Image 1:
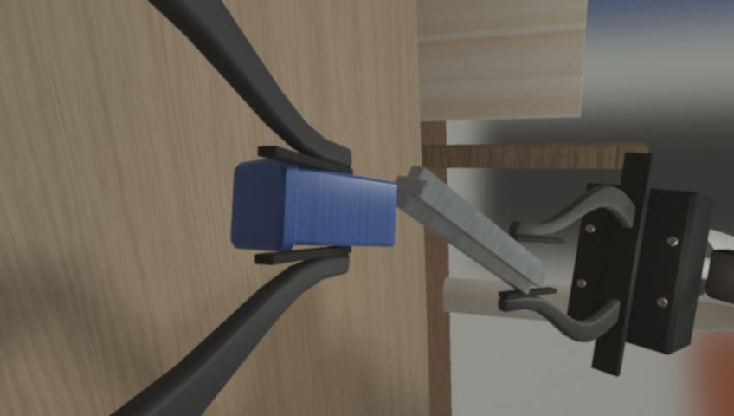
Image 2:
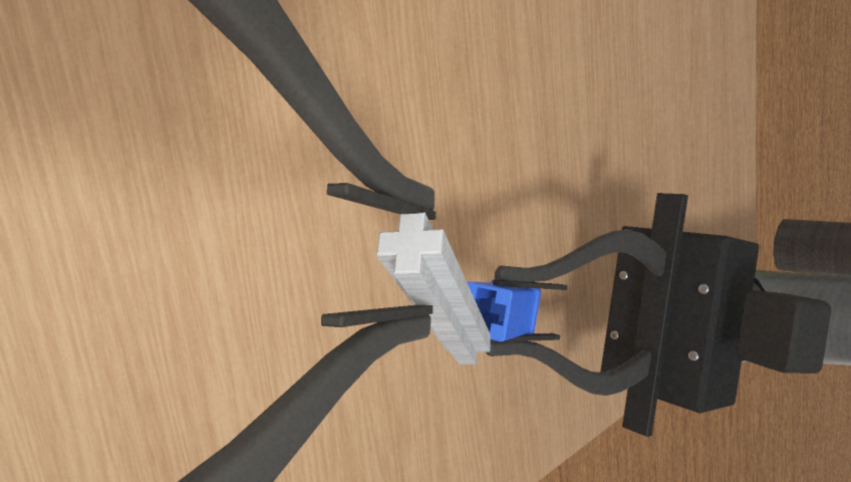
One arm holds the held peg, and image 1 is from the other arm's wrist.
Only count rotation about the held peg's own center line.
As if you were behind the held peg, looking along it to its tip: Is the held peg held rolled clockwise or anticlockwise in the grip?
anticlockwise
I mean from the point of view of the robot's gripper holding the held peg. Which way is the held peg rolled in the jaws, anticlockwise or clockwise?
anticlockwise
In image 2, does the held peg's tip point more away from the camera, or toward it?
away
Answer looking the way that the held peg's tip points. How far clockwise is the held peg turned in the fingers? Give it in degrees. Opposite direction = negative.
-3
